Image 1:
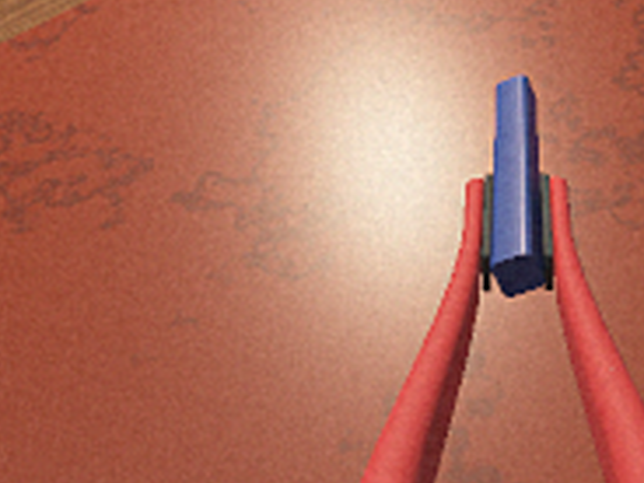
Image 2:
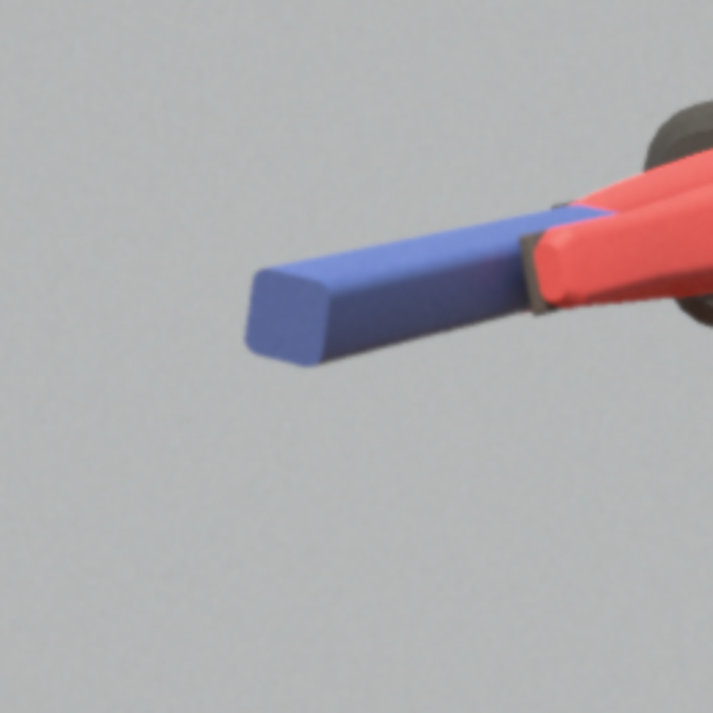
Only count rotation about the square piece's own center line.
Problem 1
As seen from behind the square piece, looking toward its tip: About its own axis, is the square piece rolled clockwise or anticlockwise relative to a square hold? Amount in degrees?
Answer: 22° anticlockwise

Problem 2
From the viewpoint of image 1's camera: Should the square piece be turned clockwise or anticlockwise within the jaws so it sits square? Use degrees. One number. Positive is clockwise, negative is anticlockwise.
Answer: 22
